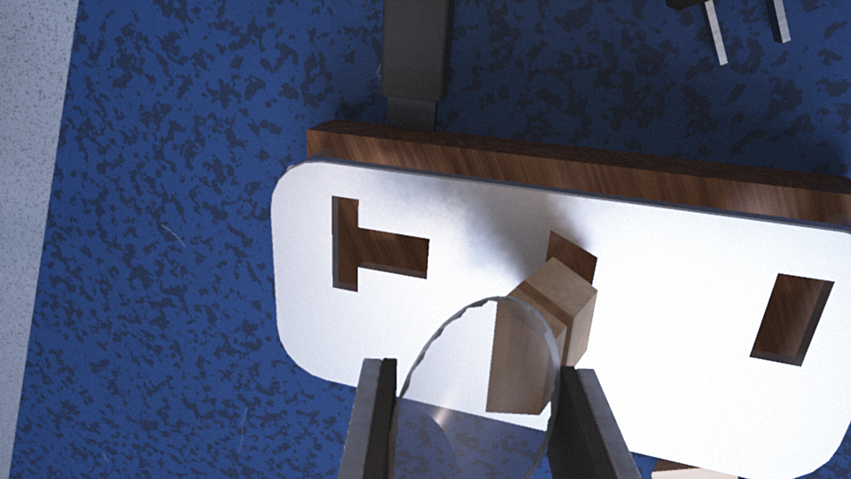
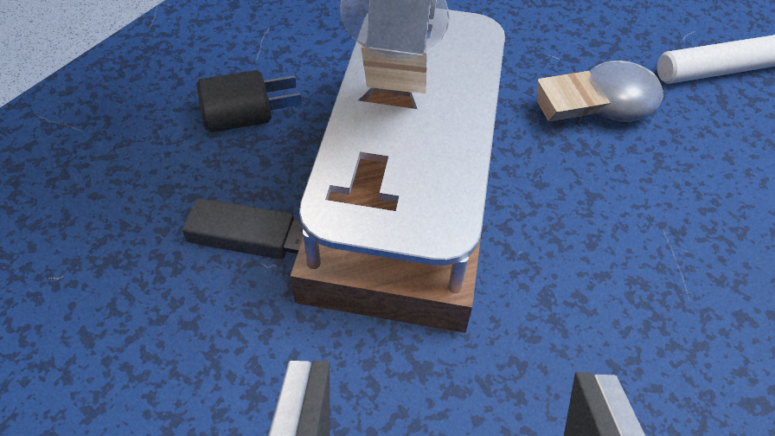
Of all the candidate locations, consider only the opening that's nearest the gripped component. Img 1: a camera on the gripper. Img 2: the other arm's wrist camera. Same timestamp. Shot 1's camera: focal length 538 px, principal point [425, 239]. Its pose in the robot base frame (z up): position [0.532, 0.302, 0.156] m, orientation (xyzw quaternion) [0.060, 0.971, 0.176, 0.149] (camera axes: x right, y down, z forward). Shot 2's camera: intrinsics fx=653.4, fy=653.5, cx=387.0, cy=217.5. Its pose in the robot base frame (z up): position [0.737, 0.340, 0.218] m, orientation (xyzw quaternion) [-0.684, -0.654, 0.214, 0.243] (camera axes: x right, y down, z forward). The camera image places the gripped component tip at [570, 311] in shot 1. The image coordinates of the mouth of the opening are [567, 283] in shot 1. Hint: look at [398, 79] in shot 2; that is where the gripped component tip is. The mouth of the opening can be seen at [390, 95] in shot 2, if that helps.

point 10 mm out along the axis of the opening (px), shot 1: [565, 304]
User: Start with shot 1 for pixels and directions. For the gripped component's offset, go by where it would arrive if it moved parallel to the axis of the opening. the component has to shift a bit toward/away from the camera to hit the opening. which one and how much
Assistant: toward, 3.0 mm
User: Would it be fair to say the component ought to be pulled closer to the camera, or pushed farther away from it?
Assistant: pulled
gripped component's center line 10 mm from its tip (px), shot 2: [397, 65]
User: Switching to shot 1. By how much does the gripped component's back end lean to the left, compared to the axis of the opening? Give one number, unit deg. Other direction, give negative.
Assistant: 18
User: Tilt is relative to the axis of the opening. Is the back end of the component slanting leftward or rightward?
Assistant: It slants leftward.
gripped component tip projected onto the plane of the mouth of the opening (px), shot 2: [397, 94]
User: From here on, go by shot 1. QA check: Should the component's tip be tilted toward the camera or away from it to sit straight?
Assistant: The tip should be tilted 3° toward the camera.
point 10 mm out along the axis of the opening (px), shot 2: [390, 76]
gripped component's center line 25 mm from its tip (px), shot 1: [520, 366]
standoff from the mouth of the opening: 7.7 mm
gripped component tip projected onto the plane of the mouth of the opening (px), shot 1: [571, 295]
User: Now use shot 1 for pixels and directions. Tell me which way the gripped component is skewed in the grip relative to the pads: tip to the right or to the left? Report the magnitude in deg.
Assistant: right, 33°
